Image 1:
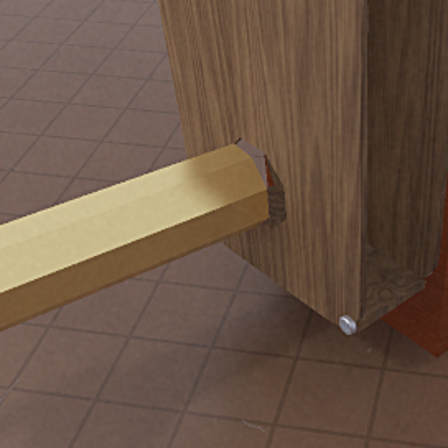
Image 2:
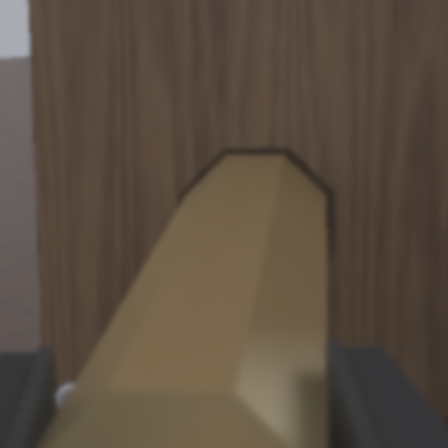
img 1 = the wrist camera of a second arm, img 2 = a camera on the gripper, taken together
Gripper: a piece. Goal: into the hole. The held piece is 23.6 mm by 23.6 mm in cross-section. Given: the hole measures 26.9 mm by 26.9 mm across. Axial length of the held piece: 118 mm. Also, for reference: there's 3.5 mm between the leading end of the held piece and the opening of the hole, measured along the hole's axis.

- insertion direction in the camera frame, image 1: [0.72, -0.52, 0.46]
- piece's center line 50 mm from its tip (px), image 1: (90, 245)

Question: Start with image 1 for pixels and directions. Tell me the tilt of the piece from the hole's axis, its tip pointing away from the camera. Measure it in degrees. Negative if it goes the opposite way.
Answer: -4

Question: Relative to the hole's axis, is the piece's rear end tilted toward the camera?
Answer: no
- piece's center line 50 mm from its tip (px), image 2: (235, 302)
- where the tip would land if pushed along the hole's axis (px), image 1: (255, 181)
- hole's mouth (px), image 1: (256, 184)
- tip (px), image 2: (255, 224)
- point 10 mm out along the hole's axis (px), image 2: (260, 239)
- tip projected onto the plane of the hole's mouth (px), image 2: (254, 219)

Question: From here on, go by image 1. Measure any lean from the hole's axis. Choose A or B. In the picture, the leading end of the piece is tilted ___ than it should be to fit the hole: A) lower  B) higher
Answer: A
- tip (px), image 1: (246, 185)
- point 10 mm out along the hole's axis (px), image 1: (230, 197)

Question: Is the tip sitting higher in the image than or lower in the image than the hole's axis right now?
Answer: higher

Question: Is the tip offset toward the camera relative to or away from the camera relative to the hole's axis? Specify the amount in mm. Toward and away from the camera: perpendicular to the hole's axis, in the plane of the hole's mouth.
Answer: toward, 0.3 mm
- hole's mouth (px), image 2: (256, 225)
